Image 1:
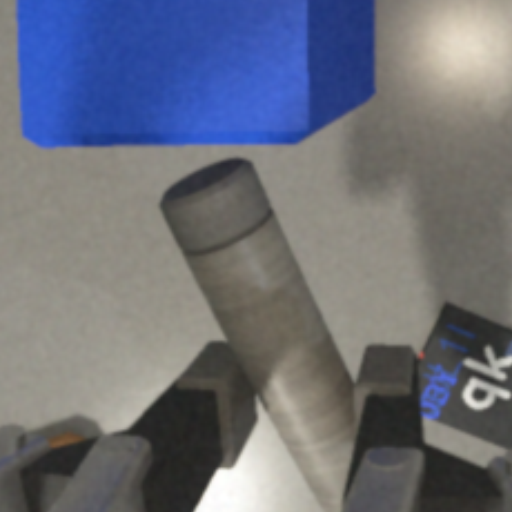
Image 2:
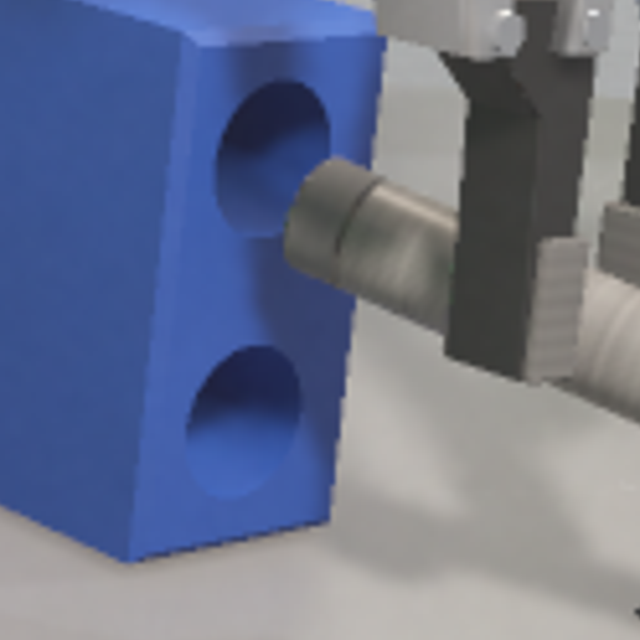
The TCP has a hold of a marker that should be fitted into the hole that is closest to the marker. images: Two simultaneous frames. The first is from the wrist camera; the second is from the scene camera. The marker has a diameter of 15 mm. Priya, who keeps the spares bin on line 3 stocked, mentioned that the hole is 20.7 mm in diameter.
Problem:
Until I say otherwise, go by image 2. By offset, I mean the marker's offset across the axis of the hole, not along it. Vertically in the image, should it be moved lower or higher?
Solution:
Higher
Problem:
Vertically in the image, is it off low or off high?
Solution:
Low
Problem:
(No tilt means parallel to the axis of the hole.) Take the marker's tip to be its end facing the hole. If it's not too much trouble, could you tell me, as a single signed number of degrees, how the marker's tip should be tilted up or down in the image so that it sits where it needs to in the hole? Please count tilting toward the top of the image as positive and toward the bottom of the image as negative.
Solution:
-5°
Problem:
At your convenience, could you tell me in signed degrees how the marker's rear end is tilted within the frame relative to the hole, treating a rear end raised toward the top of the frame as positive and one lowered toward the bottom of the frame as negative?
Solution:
-5°
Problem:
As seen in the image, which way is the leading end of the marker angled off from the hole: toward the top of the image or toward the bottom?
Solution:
top
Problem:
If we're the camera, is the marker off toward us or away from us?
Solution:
away from us
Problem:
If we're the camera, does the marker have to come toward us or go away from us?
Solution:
toward us
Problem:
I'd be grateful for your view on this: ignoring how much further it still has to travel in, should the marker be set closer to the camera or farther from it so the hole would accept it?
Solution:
closer
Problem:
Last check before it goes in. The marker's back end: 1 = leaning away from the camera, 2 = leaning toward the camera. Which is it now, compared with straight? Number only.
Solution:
1
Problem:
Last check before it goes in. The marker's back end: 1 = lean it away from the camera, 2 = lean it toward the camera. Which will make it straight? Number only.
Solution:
2
